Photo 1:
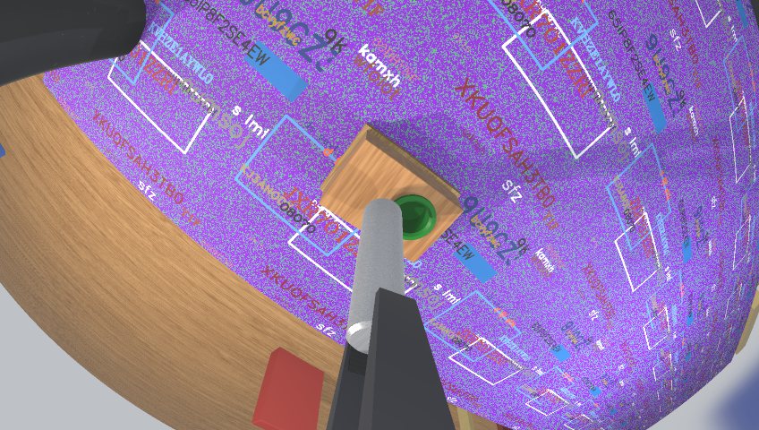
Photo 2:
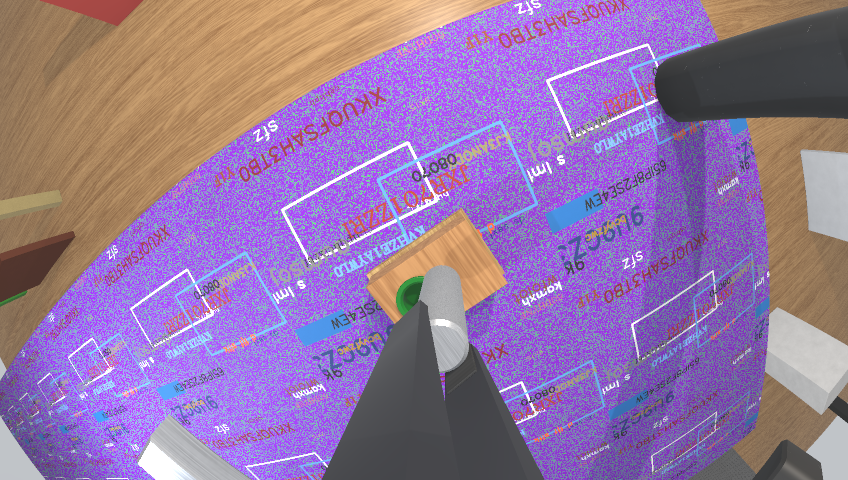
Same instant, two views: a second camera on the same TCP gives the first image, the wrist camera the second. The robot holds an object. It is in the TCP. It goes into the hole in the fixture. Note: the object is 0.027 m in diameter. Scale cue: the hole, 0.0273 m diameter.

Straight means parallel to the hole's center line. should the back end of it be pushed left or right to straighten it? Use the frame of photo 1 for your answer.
right
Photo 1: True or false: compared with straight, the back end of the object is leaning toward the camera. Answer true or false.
false
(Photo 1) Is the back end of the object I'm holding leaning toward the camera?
No.
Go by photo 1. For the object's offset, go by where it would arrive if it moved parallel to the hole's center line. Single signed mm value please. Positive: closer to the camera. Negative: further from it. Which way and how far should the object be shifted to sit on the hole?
-11.6
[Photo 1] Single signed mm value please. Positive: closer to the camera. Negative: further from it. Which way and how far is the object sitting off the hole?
11.6
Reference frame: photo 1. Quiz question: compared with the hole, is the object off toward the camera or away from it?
Toward it
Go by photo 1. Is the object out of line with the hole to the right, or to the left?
left
